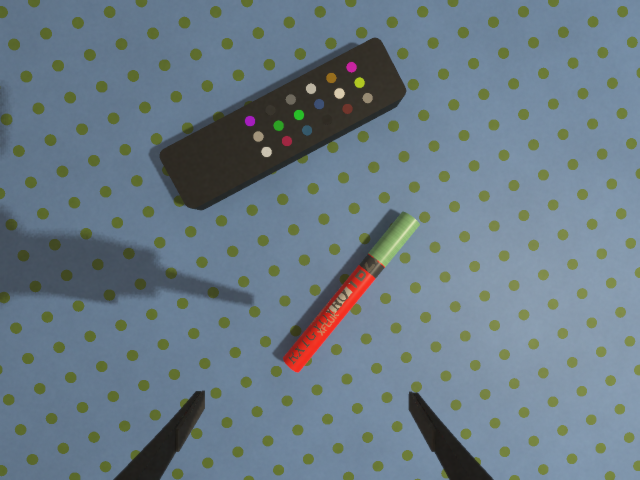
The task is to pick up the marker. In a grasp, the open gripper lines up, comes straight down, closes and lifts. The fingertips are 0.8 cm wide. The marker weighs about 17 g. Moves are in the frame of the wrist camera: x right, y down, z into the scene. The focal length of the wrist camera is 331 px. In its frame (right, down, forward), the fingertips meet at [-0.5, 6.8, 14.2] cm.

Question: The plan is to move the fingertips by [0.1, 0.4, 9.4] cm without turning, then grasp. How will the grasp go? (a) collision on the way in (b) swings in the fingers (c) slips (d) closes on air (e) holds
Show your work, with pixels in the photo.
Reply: Open fingertips: [253, 341] and [375, 342]
Their height above the table: 1.8 cm
Way in: clear.
Between the pads: nothing. They close 0.2 cm short of it.
Answer: d

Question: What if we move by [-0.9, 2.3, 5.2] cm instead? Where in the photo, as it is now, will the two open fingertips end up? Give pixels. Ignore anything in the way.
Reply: [221, 396] and [369, 396]

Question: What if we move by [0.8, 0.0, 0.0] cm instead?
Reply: [223, 399] and [426, 400]
